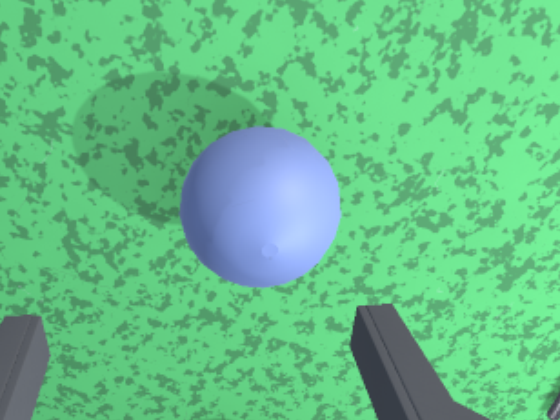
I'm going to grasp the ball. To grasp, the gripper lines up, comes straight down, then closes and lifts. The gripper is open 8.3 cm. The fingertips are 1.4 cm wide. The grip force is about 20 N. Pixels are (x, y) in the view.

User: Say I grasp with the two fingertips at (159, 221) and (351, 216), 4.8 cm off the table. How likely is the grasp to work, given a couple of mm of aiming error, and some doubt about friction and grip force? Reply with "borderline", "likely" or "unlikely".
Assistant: borderline
